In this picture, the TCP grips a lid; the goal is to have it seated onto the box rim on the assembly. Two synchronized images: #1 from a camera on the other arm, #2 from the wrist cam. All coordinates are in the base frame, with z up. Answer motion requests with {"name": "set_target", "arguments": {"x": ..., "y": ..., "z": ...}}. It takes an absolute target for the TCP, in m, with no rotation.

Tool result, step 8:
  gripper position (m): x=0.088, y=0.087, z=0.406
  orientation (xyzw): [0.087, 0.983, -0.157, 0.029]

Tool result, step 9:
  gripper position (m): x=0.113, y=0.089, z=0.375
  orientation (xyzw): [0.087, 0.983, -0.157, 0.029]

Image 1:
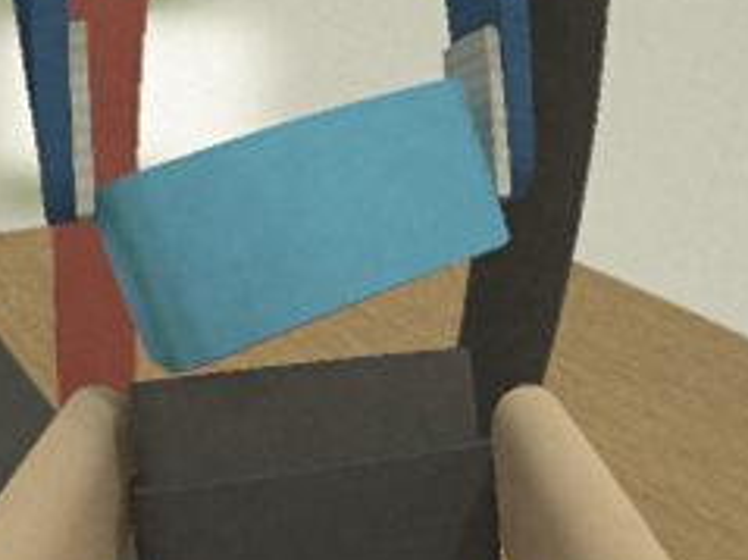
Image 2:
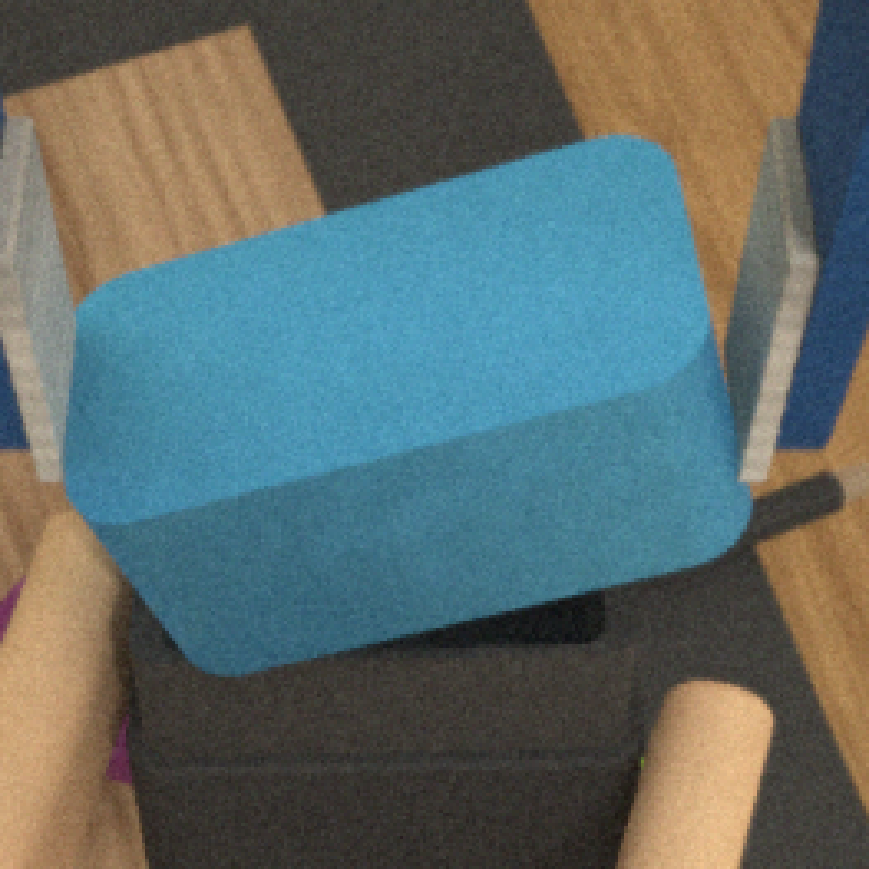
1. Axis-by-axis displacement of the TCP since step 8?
x=0.025, y=0.002, z=-0.031
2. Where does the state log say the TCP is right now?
x=0.113, y=0.089, z=0.375
